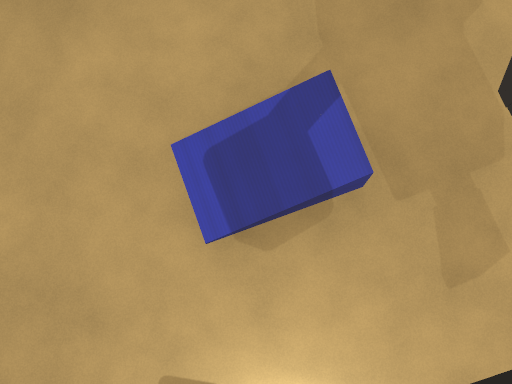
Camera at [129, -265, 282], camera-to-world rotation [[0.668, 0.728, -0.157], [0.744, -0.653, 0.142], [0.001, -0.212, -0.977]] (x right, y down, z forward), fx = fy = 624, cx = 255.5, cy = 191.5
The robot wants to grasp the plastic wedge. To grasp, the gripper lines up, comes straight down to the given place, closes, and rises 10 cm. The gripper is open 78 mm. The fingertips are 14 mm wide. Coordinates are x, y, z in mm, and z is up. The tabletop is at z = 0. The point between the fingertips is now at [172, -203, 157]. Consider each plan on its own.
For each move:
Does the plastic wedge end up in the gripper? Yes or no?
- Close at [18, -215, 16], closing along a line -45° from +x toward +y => No
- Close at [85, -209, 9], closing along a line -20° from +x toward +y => Yes
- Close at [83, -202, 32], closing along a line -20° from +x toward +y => No
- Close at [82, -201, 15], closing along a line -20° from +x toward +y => Yes
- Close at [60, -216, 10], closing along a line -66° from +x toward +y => No
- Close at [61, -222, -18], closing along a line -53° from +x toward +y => No
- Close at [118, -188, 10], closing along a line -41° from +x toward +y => No
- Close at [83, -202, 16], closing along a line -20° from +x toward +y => Yes
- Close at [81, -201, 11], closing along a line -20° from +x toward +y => Yes
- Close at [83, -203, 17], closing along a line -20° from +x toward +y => Yes
